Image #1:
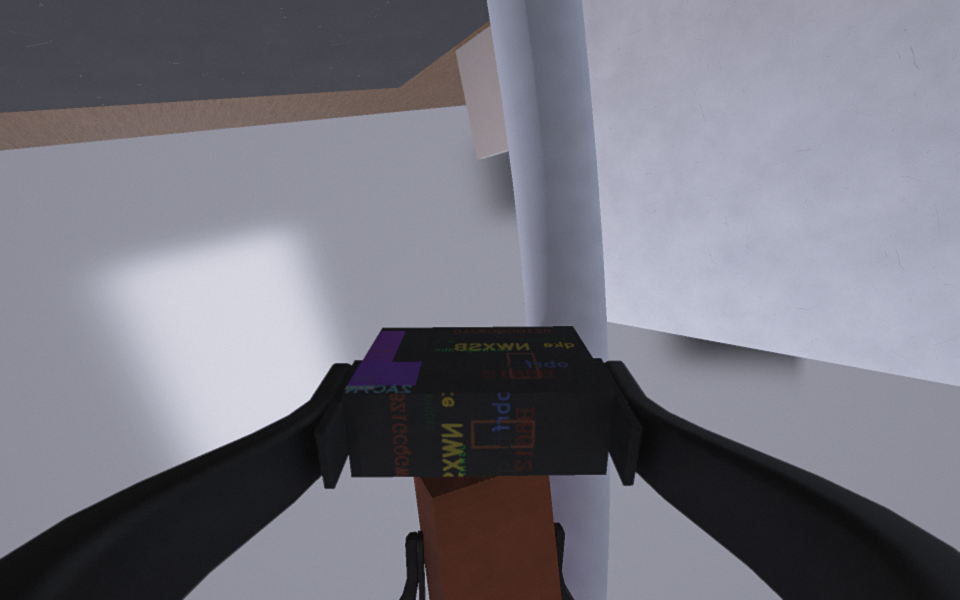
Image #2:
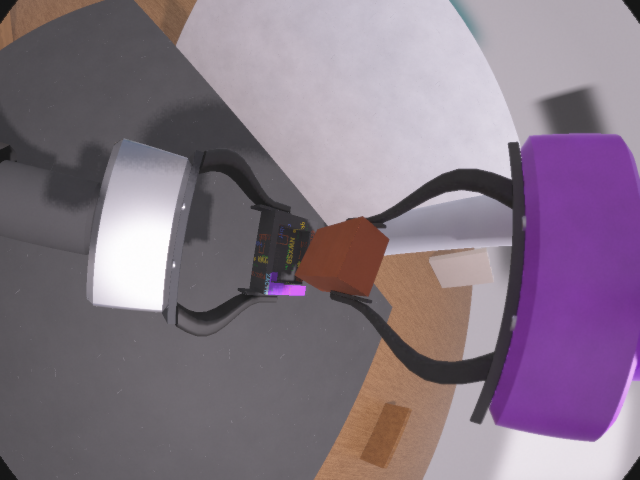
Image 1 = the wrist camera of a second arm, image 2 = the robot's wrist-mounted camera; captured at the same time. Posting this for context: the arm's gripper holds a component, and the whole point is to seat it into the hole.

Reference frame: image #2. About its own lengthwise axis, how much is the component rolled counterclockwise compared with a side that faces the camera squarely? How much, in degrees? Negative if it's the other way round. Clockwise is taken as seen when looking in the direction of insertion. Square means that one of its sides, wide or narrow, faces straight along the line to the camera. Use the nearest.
-33.7
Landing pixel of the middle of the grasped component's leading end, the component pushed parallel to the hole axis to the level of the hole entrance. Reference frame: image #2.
[302, 257]
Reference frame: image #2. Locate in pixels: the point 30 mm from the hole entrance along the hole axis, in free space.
[317, 259]
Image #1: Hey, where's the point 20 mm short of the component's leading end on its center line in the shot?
[484, 519]
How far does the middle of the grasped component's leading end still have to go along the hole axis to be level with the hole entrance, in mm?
20.2 mm
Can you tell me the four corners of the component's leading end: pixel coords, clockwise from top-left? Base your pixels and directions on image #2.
[317, 229], [341, 246], [321, 291], [294, 275]
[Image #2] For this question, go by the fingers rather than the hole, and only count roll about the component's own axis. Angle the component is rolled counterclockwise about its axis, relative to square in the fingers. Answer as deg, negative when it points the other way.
-17.8
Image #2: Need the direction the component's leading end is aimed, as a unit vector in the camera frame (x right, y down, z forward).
[-0.52, 0.11, 0.85]
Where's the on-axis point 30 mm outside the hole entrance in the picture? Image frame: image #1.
[478, 511]
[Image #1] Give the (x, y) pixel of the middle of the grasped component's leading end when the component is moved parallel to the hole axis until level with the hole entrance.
[477, 407]
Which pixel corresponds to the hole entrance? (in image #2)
[291, 255]
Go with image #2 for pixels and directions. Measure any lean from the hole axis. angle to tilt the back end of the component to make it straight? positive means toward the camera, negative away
-12.2°
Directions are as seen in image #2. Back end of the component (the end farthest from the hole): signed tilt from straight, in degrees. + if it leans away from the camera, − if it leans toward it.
-12.2°
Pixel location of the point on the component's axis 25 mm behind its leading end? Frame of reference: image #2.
[339, 258]
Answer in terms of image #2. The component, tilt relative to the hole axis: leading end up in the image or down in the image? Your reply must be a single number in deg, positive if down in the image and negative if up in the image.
+6.1
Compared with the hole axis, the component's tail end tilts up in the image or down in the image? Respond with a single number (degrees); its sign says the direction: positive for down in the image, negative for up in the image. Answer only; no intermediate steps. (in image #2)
-6.1
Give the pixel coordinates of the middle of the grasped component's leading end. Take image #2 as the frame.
[319, 260]
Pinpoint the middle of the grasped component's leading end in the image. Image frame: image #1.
[477, 461]
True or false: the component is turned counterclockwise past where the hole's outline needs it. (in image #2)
False
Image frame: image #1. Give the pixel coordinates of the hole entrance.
[477, 427]
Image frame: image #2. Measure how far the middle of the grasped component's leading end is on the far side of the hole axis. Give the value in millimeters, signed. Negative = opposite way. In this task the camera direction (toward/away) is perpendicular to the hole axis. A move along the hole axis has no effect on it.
+10.8
